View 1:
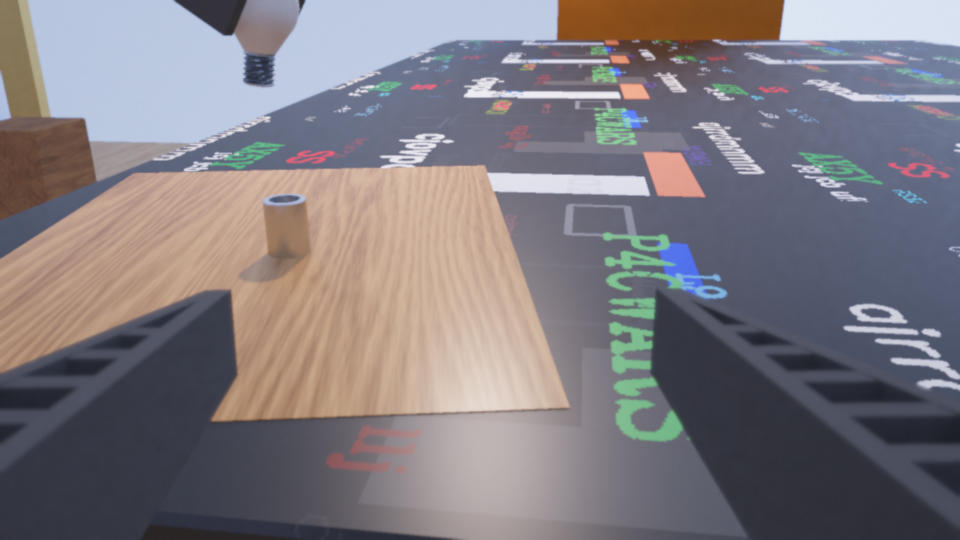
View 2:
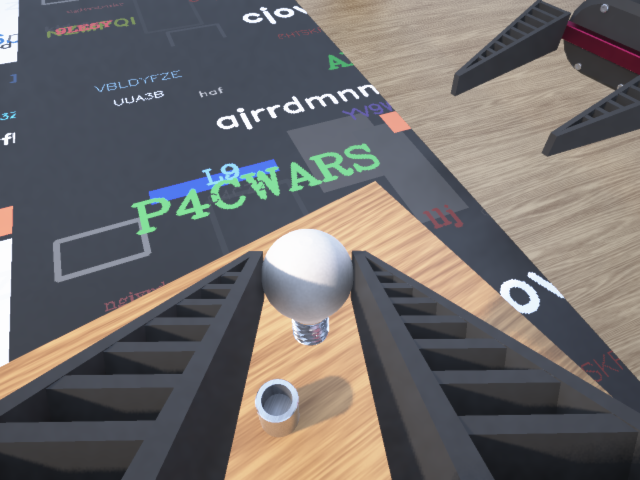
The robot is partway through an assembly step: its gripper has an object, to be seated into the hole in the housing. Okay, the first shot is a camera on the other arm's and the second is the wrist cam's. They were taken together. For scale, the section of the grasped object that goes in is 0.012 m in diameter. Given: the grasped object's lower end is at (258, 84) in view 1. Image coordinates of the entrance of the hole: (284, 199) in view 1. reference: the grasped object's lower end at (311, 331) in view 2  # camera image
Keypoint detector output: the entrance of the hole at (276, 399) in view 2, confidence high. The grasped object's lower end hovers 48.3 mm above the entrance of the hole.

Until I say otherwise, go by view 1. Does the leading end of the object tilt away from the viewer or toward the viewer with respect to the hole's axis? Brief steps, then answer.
If it were straight, the object would be seen about 84° from end-on
It's seen about 79° from end-on
Its top leans 84 - 79 = 5° toward the viewer, so its leading end points away from the viewer
So: Away
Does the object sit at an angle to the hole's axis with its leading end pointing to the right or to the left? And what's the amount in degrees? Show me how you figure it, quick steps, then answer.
Leading end at (258, 84)
20 mm back along its center line: (260, 28)
If it were straight, that would be at (252, 27)
The difference has a component of 7.8 px to the right
At about 2.85 px/mm, that's 7.8 / 2.85 = 2.7 mm
Its top leans asin(2.7 / 20) = 8° that way, so its leading end points to the left
So: Left, 8°
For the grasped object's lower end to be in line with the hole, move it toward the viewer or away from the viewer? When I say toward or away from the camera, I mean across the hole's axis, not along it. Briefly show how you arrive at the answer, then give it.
View 1: leading end at (258, 84), hole at (284, 199)
View 2: leading end at (311, 331), hole at (276, 399)
Let g be the gap along the axis, d the offset away from view 1's camera, and s the offset to the right in view 1
s ≈ -5.4 mm
In view 1 it looks 43.1 mm out along the axis: 0.97 g + 0.25 d = 43.1
In view 2 it looks 14.8 mm across the axis (right is positive): -0.84 d - 0.54 s = 14.8
Solving: g = 48.1 mm, d = -14.1 mm
So: Away
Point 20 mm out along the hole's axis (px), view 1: (279, 151)
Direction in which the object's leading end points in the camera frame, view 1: [-0.14, 0.91, 0.39]
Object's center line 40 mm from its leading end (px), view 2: (305, 242)
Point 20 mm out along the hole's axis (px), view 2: (273, 381)
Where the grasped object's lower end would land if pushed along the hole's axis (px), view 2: (310, 384)
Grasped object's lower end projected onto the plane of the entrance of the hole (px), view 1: (271, 209)
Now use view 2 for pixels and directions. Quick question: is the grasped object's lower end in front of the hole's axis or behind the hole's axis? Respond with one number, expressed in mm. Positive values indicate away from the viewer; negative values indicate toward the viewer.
4.9
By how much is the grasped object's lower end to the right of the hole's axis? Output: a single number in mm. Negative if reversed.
14.3
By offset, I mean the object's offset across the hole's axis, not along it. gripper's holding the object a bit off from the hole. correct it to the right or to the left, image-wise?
to the left
